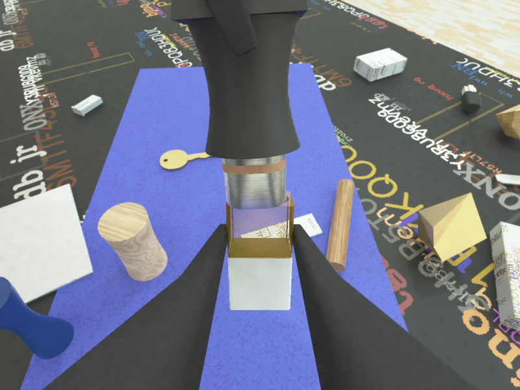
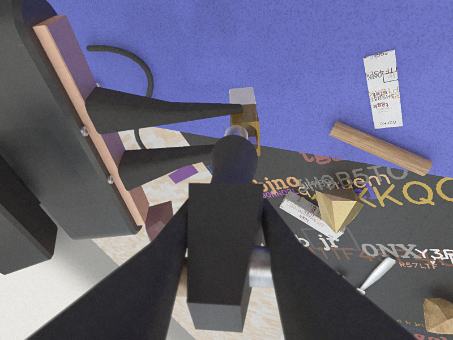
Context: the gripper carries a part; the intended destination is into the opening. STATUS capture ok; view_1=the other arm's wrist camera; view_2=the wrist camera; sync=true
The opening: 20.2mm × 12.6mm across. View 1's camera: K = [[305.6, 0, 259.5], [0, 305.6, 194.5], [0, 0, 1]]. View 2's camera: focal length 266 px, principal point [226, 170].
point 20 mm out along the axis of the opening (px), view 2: [248, 164]
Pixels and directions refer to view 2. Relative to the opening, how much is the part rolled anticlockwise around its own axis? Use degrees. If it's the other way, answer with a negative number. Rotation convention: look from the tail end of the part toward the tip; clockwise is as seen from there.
-1.8
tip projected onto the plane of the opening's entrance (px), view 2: [236, 139]
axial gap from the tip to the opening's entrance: 1.0 mm
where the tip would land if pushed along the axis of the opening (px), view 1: [256, 203]
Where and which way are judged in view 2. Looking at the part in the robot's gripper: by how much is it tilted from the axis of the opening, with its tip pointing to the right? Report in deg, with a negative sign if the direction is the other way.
5.1
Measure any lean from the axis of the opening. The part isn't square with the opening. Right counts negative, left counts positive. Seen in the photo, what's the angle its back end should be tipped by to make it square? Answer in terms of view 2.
-5.1°
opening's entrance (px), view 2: [245, 140]
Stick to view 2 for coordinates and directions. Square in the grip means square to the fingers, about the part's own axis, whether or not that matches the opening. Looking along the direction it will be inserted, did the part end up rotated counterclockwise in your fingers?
Yes
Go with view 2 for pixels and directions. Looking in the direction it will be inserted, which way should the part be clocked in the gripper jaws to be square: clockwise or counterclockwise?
Clockwise
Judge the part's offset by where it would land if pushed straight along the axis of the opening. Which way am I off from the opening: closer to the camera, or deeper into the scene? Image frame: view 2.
Closer to the camera.
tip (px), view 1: [256, 200]
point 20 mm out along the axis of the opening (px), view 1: [259, 141]
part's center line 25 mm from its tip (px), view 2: [233, 169]
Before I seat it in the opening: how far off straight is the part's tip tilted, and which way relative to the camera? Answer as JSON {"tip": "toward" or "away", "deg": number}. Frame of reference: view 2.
{"tip": "away", "deg": 3.5}
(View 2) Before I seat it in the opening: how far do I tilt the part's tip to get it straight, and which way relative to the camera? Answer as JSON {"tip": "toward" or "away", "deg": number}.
{"tip": "toward", "deg": 3.5}
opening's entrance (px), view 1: [259, 198]
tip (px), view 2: [236, 140]
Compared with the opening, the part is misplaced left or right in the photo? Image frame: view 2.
Left
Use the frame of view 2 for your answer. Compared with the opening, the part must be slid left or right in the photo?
Right
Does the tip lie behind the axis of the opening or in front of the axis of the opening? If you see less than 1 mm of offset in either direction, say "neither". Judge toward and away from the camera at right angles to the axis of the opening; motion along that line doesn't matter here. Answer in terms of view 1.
in front
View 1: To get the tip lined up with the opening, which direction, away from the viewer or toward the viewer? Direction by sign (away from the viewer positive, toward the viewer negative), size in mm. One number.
4.9
